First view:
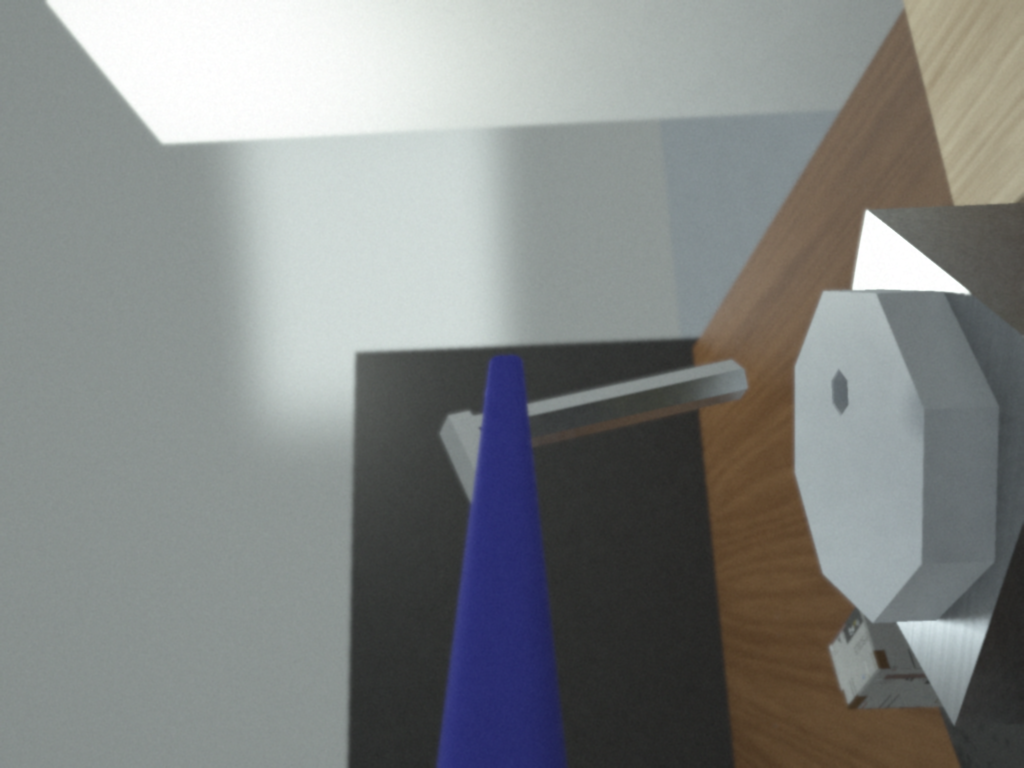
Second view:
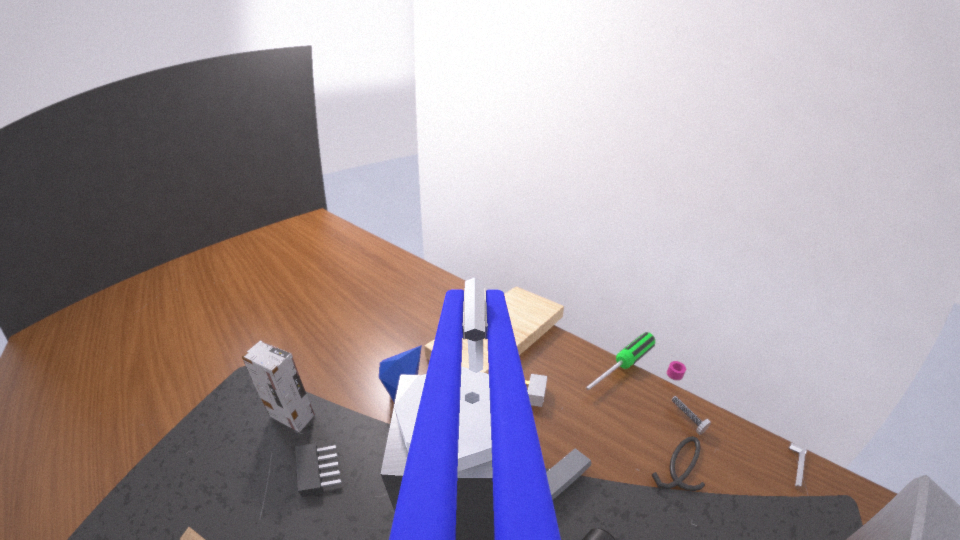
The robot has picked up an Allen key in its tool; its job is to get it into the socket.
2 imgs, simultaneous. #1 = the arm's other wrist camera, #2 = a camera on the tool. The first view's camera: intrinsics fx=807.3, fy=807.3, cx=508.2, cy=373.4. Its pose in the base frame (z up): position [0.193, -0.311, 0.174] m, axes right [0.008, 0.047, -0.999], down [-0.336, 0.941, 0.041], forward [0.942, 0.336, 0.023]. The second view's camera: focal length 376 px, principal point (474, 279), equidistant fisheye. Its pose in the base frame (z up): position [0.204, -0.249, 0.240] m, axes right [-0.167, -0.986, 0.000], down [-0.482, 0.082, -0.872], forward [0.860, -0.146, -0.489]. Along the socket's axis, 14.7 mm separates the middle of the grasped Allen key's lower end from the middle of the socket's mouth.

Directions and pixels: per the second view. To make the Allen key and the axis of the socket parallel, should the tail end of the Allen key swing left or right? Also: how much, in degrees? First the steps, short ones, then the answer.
Tip at (476, 366)
30 mm back along its center line: (475, 319)
If it were straight, that would be at (476, 300)
The difference has a component of 1.1 px left
At about 3.05 px/mm, that's 1.1 / 3.05 = 0.4 mm
Its tail end leans asin(0.4 / 30) = 1° that way, so its tip points right
So: Right, 1°
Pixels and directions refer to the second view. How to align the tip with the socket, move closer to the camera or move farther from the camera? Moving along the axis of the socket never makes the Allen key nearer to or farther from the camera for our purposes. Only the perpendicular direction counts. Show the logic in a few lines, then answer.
The second view: tip at (476, 366), socket at (472, 397)
The first view: tip at (738, 378), socket at (839, 392)
Let g be the gap along the axis, d the offset away from the second view's camera, and s the offset to the right in the second view
s ≈ 1.5 mm
In the second view it looks 11.9 mm out along the axis: 0.68 g + 0.73 d - 0.01 s = 11.9
In the first view it looks 14.2 mm out along the axis: 0.93 g + 0.3 d - 0.19 s = 14.2
Solving: g = 14.7 mm, d = 2.6 mm
So: Closer
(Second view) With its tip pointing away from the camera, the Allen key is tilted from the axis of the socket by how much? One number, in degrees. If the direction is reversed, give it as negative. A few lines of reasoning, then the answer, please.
If it were straight, the Allen key would be seen about 48° from end-on
It's seen about 30° from end-on
Its tail end leans 48 - 30 = 18° closer to the camera, so its tip points farther from the camera
So: 18
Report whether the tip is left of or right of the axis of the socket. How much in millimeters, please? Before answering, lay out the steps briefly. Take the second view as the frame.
Tip at (476, 366), socket at (472, 397)
Gap along the axis ≈ 14.7 mm
Pushed straight in, it lands at (476, 392)
Its miss has a component of 3.8 px right
Scale that way ≈ 2.48 px/mm
Offset = 3.8 / 2.48 = 1.5 mm
So: Right, 1.5 mm
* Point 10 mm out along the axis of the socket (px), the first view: (772, 395)
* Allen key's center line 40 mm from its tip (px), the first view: (487, 435)
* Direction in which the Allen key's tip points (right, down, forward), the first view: [0.95, -0.20, 0.24]
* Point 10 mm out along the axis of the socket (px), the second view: (472, 380)
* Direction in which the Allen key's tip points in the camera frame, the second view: [0.01, 0.68, 0.73]
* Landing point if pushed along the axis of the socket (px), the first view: (834, 374)
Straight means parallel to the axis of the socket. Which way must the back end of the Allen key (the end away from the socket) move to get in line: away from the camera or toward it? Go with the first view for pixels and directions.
Away from the camera
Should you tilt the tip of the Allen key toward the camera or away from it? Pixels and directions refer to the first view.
toward
